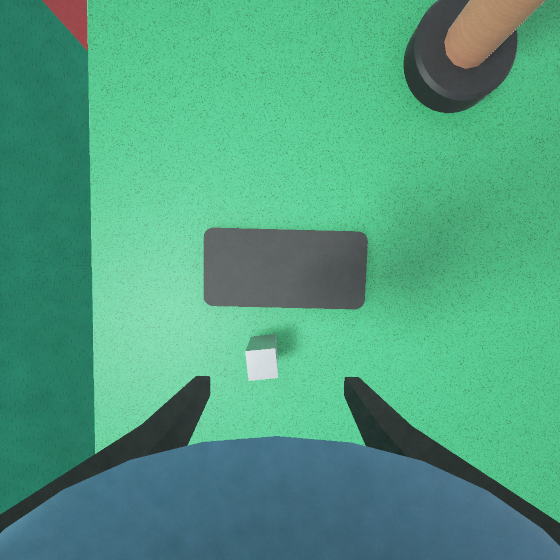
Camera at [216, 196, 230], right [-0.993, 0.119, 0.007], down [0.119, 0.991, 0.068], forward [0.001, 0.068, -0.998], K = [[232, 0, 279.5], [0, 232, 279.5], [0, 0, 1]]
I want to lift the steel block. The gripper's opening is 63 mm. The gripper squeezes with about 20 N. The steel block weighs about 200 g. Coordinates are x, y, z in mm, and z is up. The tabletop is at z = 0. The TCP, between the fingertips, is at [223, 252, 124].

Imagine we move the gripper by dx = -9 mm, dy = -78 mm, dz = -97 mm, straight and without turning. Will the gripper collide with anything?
No
